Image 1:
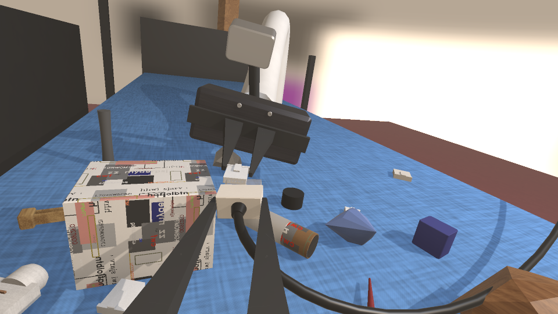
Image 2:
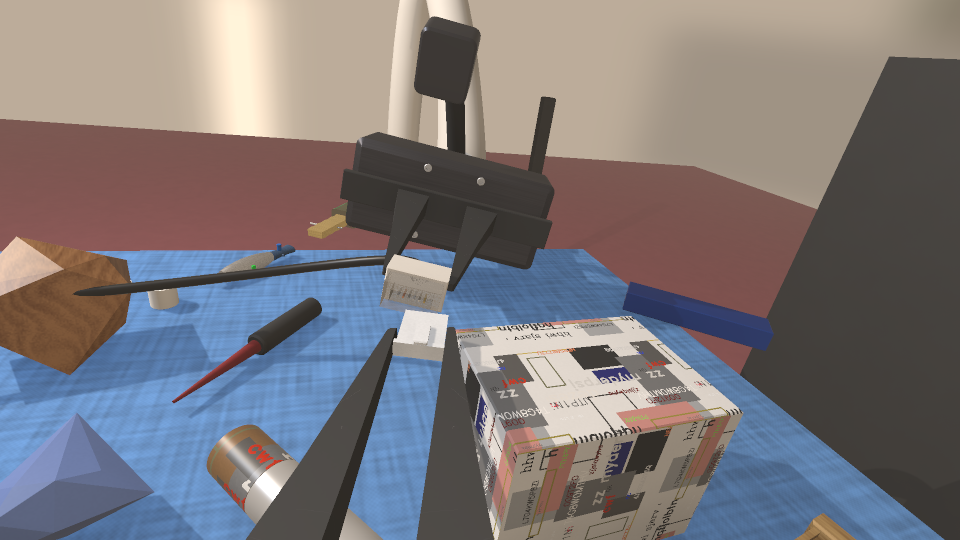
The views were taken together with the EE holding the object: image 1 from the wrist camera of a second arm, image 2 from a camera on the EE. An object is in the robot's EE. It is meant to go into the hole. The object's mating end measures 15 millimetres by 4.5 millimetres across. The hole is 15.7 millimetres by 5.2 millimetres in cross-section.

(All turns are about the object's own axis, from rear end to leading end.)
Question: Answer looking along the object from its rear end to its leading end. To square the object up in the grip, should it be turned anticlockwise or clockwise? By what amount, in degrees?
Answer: 9 degrees anticlockwise
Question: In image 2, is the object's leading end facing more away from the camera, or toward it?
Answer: away
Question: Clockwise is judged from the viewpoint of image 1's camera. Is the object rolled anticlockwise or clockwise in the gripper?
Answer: anticlockwise
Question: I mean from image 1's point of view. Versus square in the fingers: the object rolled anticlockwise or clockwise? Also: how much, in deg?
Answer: 9 degrees anticlockwise
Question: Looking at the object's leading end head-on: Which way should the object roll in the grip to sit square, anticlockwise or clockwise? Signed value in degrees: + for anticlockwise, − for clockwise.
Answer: -9
